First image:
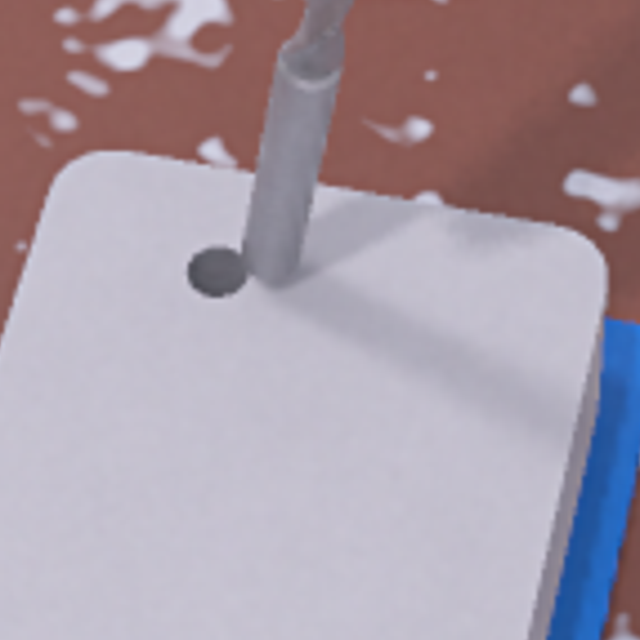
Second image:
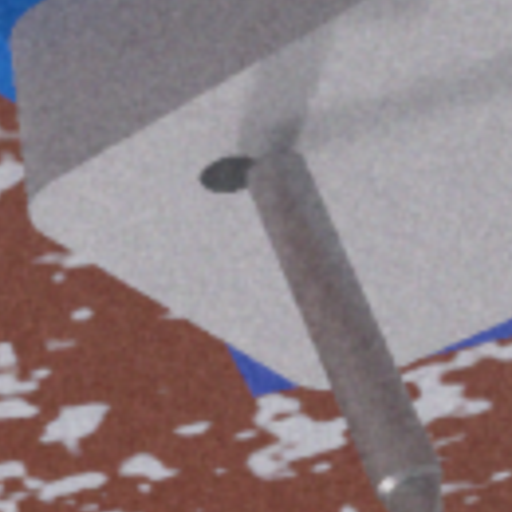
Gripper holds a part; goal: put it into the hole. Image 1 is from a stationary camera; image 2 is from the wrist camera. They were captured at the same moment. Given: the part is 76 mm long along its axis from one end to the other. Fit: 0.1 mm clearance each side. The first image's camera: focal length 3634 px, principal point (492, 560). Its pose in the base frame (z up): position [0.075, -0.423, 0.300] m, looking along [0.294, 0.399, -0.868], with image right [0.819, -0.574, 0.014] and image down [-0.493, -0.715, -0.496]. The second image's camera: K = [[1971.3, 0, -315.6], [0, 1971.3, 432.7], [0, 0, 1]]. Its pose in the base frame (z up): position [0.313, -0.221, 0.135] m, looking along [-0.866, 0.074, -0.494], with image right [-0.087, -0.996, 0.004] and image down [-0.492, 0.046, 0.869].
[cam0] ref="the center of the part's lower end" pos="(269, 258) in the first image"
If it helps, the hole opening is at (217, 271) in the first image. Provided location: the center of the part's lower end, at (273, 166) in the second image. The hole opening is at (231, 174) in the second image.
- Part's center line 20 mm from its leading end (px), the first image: (292, 147)
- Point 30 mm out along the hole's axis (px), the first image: (199, 70)
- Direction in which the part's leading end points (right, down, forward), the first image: [-0.15, 0.40, 0.90]
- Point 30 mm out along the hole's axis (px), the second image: (281, 462)
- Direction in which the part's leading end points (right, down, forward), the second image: [-0.16, -0.82, 0.55]
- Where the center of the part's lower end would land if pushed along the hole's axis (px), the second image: (269, 146)
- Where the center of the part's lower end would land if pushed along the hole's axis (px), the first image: (270, 272)

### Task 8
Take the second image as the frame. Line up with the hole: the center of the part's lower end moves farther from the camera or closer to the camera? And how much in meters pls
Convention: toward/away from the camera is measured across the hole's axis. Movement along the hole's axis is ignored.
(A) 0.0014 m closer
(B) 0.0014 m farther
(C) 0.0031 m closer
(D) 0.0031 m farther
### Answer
D

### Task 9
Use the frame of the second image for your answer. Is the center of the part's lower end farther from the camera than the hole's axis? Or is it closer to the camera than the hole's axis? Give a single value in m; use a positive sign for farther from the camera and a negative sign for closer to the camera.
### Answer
-0.0031

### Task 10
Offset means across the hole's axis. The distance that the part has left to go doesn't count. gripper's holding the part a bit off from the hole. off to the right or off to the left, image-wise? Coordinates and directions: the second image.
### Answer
to the right

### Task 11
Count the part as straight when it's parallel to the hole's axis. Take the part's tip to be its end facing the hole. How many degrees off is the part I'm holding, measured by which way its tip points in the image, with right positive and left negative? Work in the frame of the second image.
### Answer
-10°

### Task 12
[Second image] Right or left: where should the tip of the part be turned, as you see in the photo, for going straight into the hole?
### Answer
right

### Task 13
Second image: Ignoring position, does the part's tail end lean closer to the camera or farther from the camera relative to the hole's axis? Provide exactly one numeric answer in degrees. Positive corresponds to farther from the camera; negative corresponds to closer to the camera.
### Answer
-1

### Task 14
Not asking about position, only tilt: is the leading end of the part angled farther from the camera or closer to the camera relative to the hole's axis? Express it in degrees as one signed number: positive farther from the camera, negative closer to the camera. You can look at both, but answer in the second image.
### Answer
1
